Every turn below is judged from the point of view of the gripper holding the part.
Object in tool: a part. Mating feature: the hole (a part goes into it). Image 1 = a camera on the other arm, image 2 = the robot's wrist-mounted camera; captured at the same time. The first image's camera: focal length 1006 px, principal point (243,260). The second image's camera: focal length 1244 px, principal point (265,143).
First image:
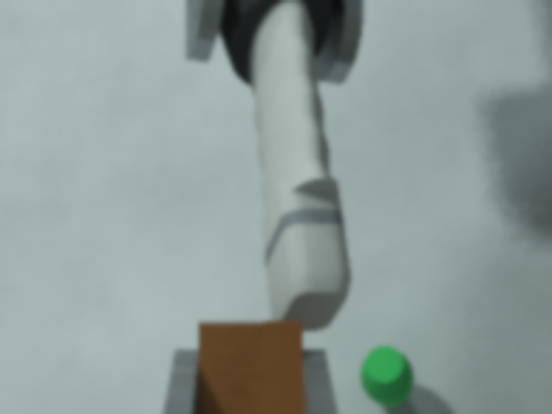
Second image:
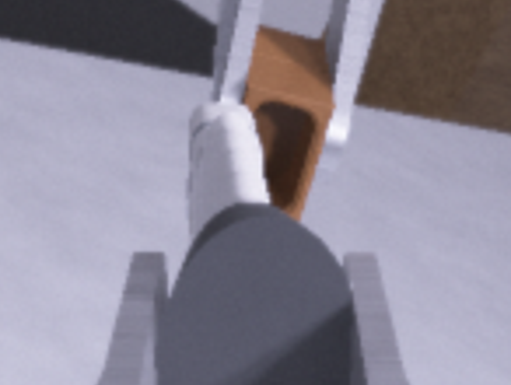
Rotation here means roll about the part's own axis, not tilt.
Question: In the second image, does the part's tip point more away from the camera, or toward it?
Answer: away
